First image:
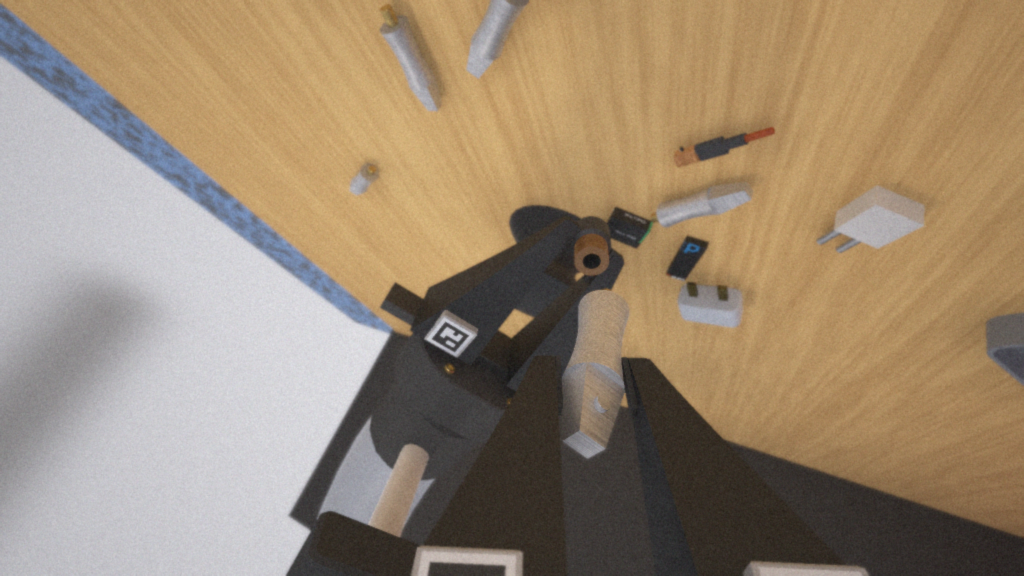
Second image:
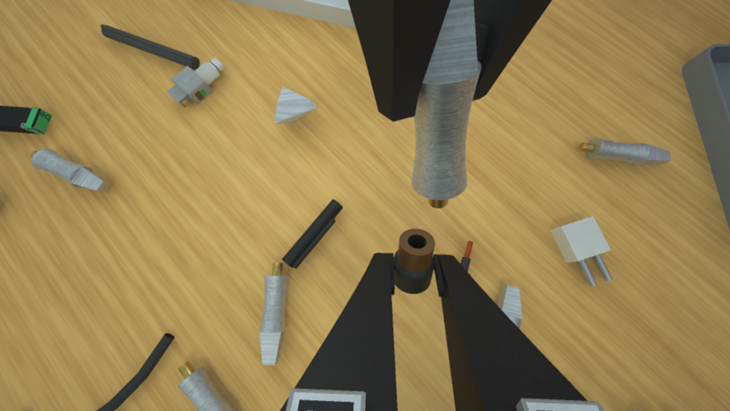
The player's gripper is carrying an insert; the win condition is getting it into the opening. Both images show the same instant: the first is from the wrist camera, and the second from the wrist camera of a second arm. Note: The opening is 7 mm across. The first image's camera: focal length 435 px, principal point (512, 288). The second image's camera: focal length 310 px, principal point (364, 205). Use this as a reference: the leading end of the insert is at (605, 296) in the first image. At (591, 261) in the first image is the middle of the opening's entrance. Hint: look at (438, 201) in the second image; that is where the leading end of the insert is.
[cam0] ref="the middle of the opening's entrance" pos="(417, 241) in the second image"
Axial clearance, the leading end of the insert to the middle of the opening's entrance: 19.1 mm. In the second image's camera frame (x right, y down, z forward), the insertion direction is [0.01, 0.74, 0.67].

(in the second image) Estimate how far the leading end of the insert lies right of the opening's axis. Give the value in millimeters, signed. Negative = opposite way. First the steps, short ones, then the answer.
Tip at (438, 201), opening at (417, 241)
Gap along the axis ≈ 19.1 mm
Pushed straight in, it lands at (430, 239)
Its miss has a component of 12.8 px right
Scale that way ≈ 2.73 px/mm
Offset = 12.8 / 2.73 = 4.7 mm
=> +4.7

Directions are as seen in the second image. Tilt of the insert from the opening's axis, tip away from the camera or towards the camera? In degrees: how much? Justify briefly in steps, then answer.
If it were straight, the insert would be seen about 50° from end-on
It's seen about 45° from end-on
Its back end leans 50 - 45 = 5° towards the camera, so its tip points away from the camera
=> away, 5°

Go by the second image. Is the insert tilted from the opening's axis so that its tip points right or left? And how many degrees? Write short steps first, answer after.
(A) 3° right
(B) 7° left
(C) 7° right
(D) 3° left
Tip at (438, 201)
50 mm back along its center line: (443, 40)
If it were straight, that would be at (471, 34)
The difference has a component of 26.7 px left
At about 4.6 px/mm, that's 26.7 / 4.6 = 5.8 mm
Its back end leans asin(5.8 / 50) = 7° that way, so its tip points right
=> C

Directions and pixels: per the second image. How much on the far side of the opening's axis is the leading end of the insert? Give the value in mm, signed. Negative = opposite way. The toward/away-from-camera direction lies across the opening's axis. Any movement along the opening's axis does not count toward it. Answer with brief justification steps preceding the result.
The second image: tip at (438, 201), opening at (417, 241)
The first image: tip at (605, 296), opening at (591, 261)
Let g be the gap along the axis, d the offset away from the second image's camera, and s the offset to the right in the second image
s ≈ 4.7 mm
In the second image it looks 14.2 mm out along the axis: 0.67 g + 0.74 d - 0.02 s = 14.2
In the first image it looks 12.6 mm out along the axis: 0.54 g - 0.46 d + 0.71 s = 12.6
Solving: g = 19.0 mm, d = 2.1 mm
=> +2.1
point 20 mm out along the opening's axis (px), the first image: (593, 291)
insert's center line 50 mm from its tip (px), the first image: (590, 402)
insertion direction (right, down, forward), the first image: [0.12, -0.58, 0.80]
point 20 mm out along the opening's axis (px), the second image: (423, 201)
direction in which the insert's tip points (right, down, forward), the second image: [0.14, 0.70, 0.70]
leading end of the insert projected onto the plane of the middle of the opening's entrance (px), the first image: (603, 266)
